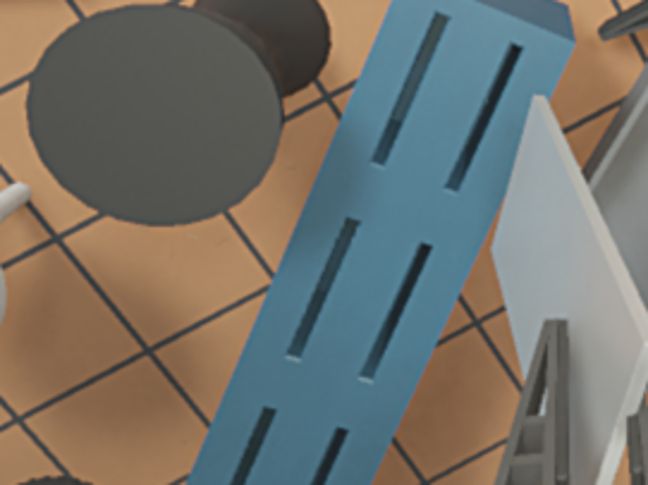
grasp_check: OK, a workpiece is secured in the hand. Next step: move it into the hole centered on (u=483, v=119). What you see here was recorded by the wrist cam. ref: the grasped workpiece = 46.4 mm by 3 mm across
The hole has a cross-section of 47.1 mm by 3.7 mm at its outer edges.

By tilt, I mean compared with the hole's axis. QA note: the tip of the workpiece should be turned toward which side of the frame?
Right

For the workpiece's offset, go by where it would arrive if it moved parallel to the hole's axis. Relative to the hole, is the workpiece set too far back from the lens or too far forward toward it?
Too far back from the lens, 6.5 mm.

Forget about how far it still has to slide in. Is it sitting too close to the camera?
No

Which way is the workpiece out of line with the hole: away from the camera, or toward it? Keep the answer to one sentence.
It is out of line away from the camera.

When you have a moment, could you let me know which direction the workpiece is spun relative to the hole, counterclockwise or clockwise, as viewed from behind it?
Counterclockwise

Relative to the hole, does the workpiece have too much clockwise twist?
No.

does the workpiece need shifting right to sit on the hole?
no

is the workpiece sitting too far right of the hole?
yes

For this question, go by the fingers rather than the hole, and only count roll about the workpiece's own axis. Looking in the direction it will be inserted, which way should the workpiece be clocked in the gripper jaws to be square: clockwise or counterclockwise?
Counterclockwise

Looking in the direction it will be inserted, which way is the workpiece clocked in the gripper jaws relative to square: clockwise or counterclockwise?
Clockwise

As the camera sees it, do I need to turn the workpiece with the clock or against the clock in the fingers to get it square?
against

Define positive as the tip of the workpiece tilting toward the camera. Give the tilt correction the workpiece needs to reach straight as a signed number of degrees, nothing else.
-7

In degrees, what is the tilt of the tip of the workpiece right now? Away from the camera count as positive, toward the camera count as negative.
-7°
